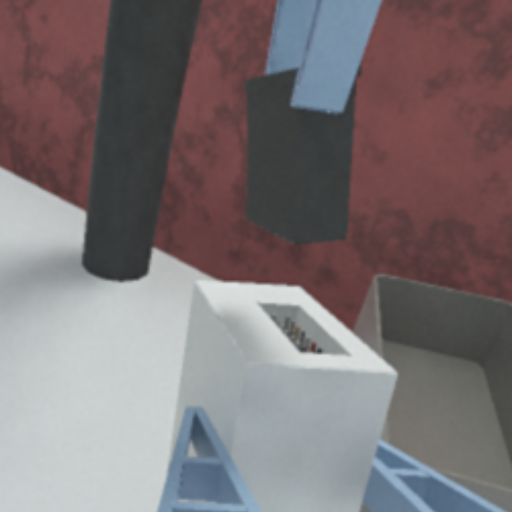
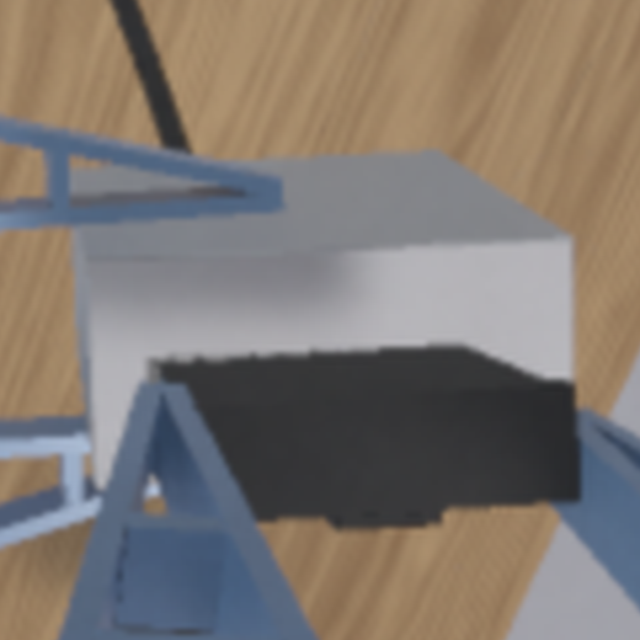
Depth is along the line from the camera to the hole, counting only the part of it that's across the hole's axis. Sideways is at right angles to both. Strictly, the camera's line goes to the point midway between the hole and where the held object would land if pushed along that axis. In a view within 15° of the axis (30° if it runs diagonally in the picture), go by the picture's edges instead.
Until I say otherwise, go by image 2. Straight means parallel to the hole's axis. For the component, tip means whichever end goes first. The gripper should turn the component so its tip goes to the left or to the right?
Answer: So the tip goes to the right.
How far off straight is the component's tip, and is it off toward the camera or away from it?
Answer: 6°, away from the camera
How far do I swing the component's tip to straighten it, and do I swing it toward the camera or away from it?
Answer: 6°, toward the camera
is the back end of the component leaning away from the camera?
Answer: no
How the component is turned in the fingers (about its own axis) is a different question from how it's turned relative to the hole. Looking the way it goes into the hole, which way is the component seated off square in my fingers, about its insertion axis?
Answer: Counterclockwise
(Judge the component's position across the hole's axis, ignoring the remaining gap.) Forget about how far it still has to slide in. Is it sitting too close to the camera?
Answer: Yes
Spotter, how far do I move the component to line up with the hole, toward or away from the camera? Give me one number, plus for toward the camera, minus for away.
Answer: -4.9 mm
